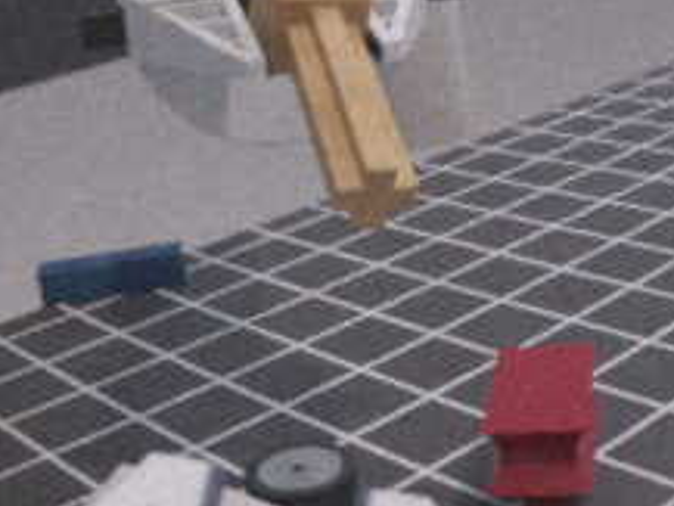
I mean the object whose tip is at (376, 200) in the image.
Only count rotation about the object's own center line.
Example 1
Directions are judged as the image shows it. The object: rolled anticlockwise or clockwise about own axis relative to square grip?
clockwise
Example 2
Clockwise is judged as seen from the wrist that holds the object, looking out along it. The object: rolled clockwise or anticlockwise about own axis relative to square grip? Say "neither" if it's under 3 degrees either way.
anticlockwise
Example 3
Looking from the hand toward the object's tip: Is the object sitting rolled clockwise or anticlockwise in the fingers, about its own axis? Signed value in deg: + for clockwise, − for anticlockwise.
-8.4
